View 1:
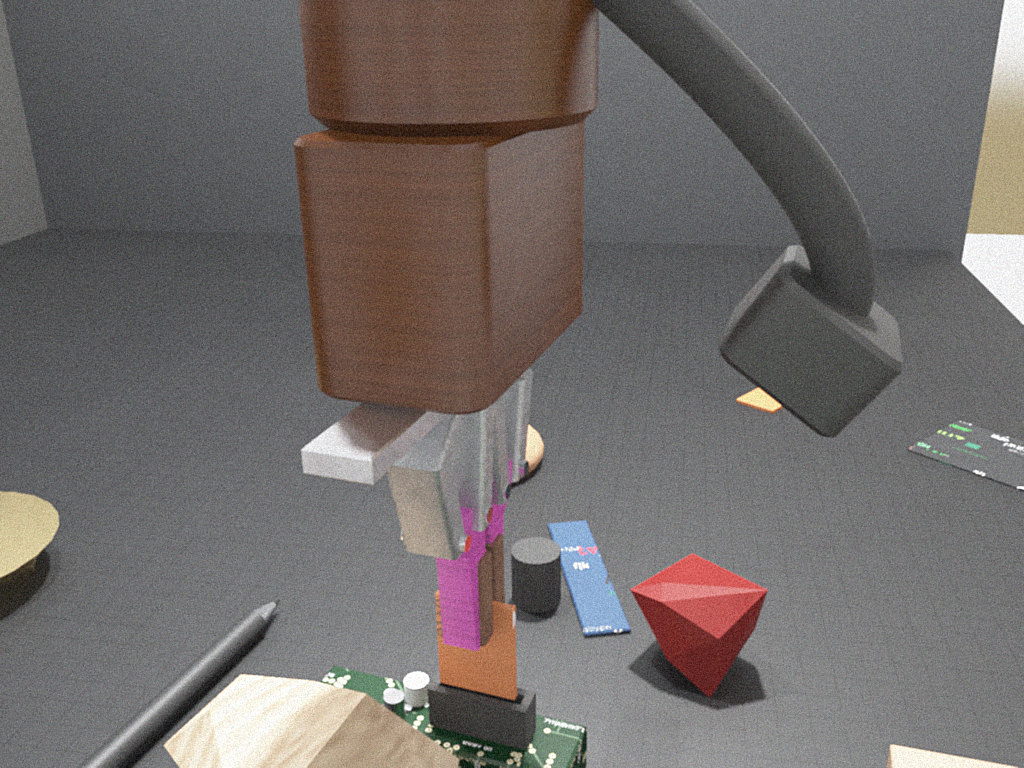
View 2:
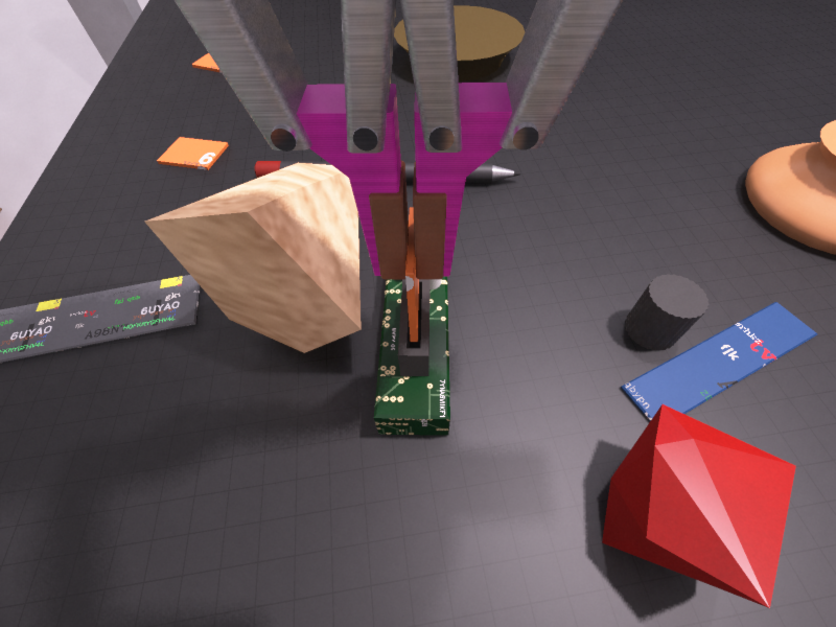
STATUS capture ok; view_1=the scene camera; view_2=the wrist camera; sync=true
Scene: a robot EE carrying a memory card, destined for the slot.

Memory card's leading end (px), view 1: [478, 689]
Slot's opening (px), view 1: [481, 690]
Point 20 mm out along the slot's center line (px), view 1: [479, 635]
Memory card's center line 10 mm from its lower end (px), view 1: [477, 661]
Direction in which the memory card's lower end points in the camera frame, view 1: [0.02, 0.93, 0.37]
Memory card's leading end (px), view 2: [415, 310]
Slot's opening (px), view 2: [414, 313]
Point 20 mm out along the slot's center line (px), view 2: [412, 272]
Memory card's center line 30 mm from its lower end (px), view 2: [411, 243]
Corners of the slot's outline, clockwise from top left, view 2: [409, 281], [422, 281], [420, 348], [406, 348]
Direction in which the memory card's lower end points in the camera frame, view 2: [0.02, 0.57, 0.82]
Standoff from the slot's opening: 0.2 mm
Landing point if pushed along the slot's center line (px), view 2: [415, 310]
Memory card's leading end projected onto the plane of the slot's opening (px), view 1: [478, 689]
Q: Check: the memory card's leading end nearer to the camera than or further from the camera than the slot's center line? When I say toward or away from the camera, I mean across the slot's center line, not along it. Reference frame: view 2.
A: Further
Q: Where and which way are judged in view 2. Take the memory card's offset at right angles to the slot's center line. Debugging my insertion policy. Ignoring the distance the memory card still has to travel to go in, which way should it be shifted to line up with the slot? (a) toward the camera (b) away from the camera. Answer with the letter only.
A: a
